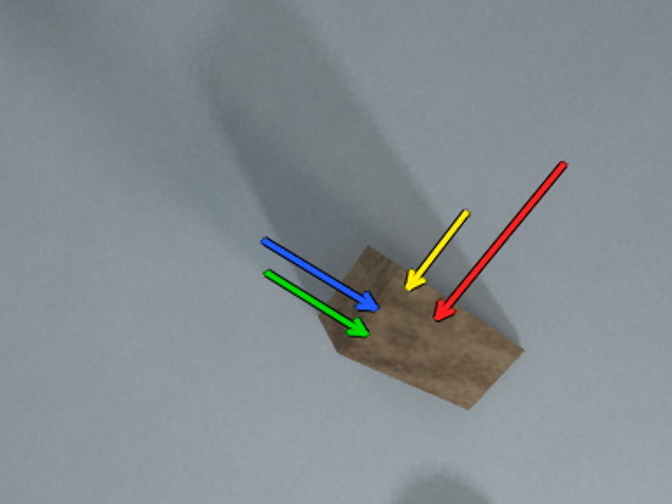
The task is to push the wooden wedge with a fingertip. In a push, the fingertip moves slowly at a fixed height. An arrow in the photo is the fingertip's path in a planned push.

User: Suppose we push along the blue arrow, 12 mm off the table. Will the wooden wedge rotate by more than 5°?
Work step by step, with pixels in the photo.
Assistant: The push goes from [264, 241] to [374, 307].
In the photo, it goes mostly right.
The center of mass is at [410, 329].
The push's line passes through the center of mass.
Pushing right, through the center of mass, slides it with almost no turn.
Answer: No.
